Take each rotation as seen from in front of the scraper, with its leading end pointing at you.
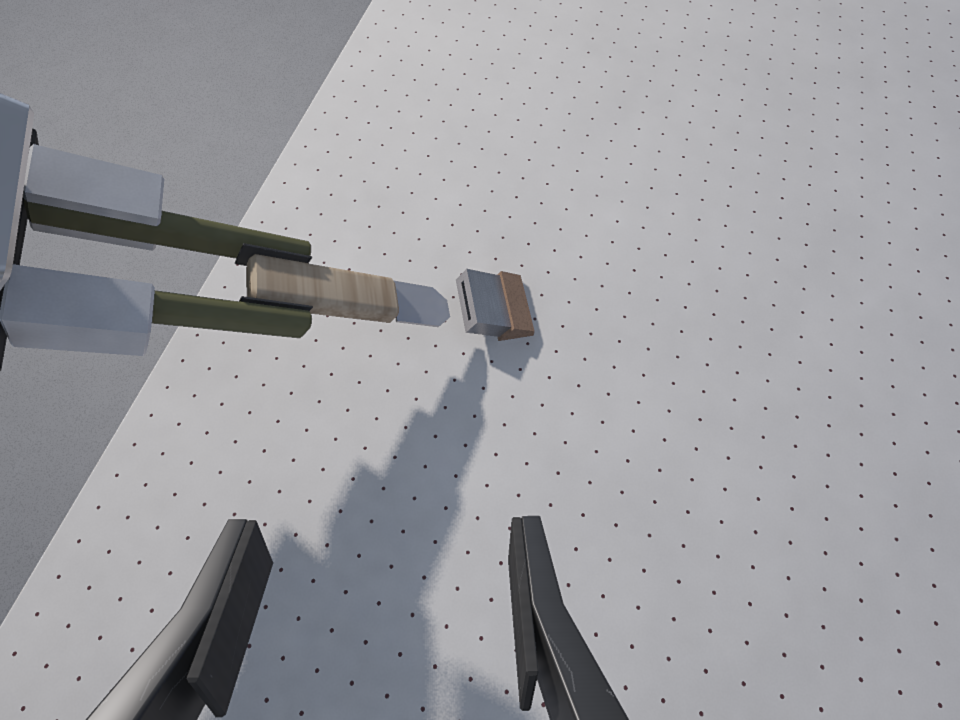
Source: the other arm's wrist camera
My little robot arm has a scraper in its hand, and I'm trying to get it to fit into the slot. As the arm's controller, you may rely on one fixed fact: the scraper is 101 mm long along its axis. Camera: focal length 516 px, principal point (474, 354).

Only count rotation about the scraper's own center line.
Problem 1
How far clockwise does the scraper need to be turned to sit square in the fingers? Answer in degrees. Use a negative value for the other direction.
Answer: -8
